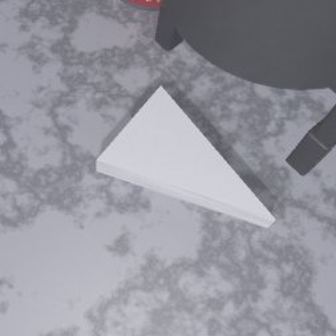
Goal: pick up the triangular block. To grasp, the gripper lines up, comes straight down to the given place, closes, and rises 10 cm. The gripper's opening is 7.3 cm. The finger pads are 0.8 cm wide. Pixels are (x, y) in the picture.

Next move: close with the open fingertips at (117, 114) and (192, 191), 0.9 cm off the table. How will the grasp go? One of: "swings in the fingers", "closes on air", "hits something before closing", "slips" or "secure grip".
hits something before closing
